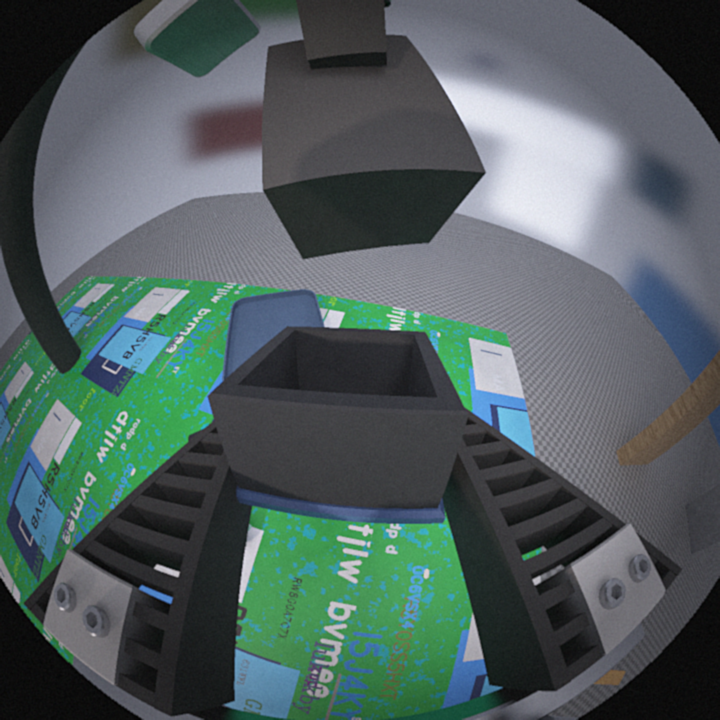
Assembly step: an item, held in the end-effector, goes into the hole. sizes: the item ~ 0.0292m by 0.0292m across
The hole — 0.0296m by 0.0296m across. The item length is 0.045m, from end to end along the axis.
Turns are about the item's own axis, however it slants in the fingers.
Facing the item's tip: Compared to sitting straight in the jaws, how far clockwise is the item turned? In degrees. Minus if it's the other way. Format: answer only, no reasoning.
10
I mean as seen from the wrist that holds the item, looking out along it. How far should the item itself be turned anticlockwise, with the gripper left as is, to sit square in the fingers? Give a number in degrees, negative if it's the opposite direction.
-10
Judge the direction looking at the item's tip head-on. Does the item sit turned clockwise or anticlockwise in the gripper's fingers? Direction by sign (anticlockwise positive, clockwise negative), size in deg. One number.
-10
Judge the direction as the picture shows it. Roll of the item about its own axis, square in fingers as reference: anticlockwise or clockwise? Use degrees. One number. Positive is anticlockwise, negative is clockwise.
-10
